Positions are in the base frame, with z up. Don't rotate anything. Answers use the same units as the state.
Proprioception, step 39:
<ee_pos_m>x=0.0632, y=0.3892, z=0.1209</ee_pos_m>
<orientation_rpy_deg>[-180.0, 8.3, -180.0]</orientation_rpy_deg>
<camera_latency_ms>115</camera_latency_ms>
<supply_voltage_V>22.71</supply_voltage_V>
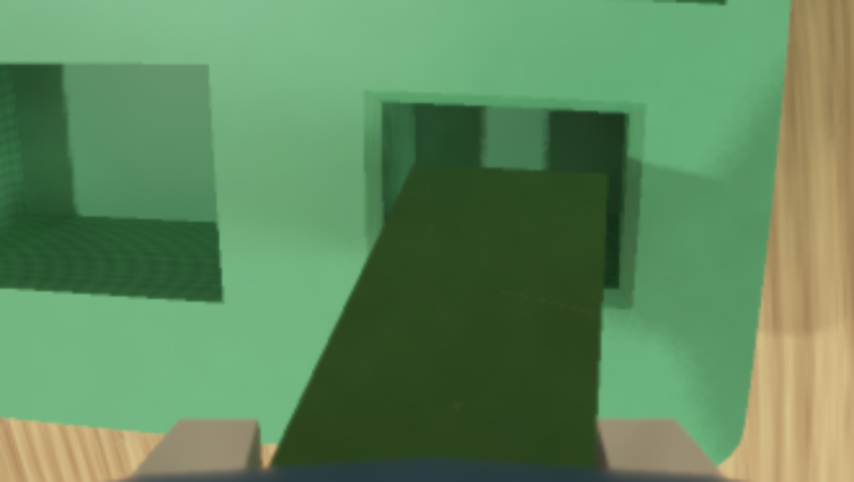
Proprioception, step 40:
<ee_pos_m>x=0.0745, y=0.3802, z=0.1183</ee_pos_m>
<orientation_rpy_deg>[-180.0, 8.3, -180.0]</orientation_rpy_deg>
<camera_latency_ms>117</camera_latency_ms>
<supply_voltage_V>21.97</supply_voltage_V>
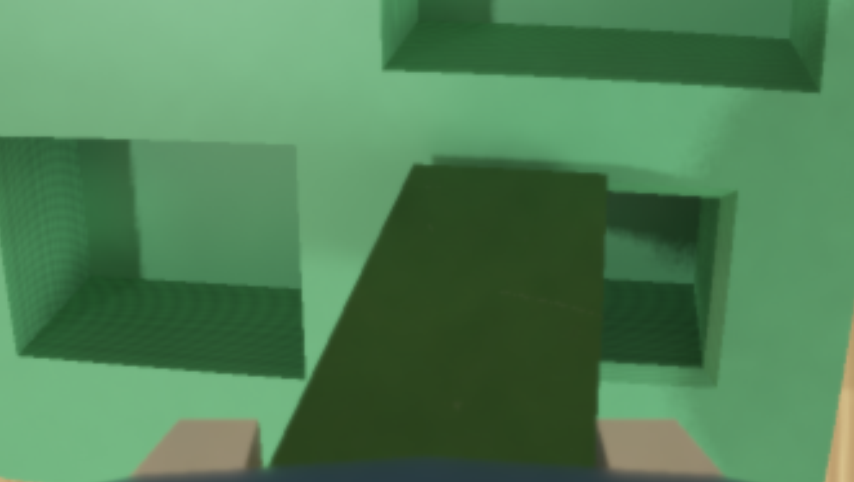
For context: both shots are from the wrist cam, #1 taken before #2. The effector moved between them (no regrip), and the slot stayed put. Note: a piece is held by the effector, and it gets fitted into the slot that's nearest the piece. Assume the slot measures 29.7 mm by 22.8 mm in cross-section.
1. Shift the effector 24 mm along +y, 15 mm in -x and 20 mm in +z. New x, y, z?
x=0.0595, y=0.4042, z=0.1383

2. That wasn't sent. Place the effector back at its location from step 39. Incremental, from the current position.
x=-0.0113, y=0.0090, z=0.0026
